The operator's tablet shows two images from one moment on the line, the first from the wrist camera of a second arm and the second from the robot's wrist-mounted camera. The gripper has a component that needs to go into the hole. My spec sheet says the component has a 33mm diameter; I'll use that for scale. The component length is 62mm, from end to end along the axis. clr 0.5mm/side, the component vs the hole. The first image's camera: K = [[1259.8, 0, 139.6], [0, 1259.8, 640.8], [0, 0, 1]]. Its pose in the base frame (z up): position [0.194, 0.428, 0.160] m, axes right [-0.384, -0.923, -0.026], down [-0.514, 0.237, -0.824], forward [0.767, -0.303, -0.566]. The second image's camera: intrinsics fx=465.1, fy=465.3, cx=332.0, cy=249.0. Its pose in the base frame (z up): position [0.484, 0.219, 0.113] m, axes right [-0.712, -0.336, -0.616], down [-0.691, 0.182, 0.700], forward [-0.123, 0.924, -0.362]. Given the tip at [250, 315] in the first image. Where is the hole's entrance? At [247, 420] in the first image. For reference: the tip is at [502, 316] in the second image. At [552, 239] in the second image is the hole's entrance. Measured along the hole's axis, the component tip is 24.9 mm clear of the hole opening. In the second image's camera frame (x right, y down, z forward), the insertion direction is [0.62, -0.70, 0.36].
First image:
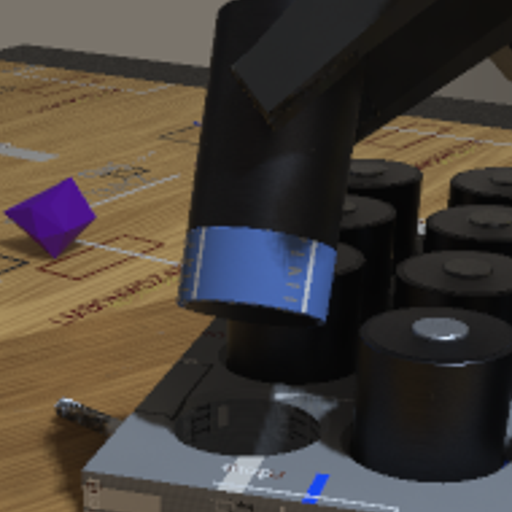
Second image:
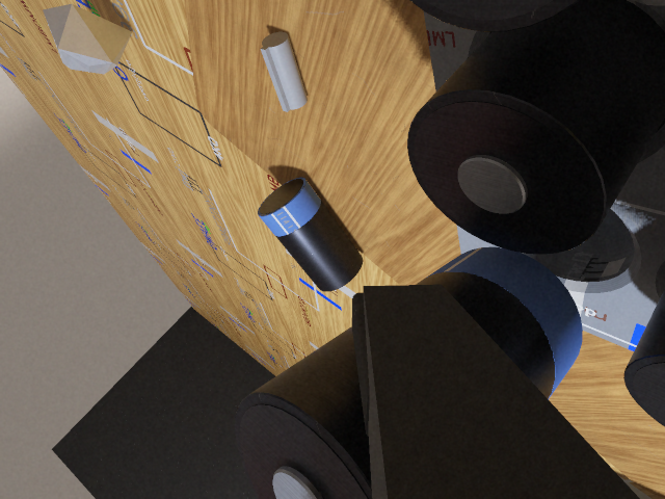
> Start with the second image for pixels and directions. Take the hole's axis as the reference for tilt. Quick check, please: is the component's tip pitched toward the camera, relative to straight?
No
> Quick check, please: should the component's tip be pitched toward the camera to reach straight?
Yes
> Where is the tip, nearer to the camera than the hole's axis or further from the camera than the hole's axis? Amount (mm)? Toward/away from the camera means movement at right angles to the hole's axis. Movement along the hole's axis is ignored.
nearer, 0.2 mm
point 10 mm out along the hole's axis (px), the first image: [248, 379]
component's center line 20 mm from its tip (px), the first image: [264, 221]
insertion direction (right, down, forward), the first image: [0.03, 0.82, 0.57]
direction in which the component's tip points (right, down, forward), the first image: [-0.14, 0.98, 0.14]
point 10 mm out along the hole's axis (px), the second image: [533, 269]
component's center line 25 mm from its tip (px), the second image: [444, 372]
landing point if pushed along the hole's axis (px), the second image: [552, 239]
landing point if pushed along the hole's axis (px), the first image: [247, 420]
